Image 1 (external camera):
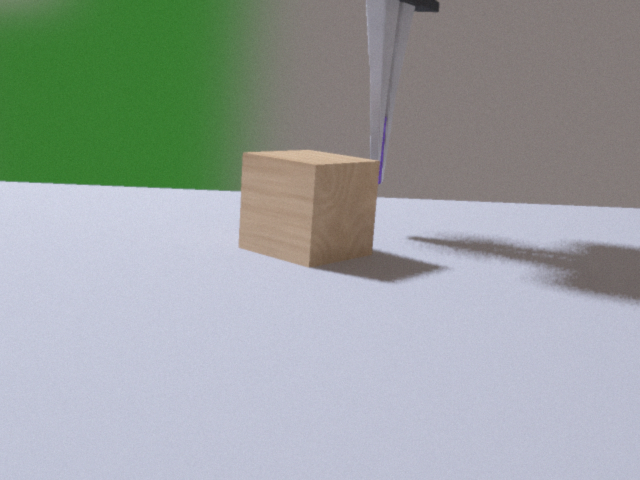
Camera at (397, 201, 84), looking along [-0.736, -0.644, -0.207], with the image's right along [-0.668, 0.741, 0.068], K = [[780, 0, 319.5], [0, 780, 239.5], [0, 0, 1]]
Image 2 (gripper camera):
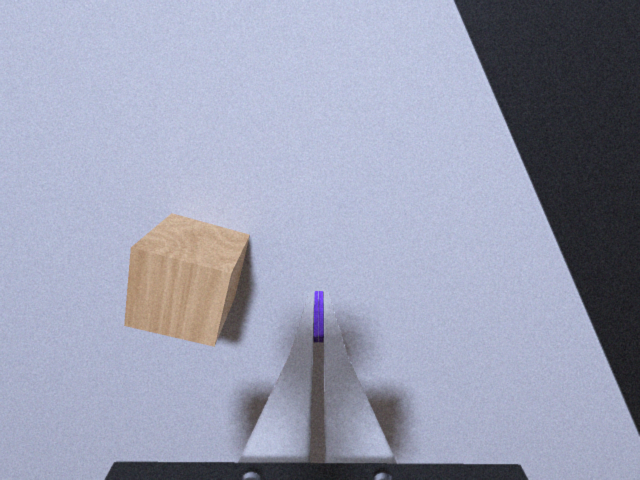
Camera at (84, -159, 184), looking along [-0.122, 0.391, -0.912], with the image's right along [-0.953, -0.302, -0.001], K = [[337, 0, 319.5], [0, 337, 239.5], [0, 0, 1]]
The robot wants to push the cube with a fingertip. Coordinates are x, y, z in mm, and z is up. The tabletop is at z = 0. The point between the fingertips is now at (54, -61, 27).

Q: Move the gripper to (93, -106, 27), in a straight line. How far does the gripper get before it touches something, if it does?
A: All the way

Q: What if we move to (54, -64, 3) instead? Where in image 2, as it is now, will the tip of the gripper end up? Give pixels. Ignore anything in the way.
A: (320, 268)

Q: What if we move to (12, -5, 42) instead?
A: (358, 402)
